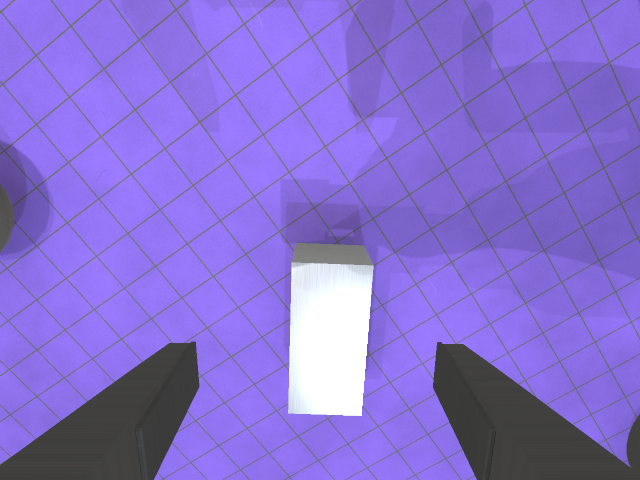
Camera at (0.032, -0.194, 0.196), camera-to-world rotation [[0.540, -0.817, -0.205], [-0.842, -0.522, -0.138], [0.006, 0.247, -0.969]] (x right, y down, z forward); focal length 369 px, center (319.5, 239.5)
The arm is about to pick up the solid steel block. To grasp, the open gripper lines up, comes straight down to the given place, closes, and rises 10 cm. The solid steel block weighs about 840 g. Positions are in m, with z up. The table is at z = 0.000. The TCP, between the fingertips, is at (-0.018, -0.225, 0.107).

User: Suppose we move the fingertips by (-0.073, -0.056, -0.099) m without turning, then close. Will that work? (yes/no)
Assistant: no

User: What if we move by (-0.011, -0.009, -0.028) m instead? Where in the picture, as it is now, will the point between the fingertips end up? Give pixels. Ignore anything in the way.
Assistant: (322, 354)

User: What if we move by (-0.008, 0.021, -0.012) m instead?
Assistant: (244, 328)
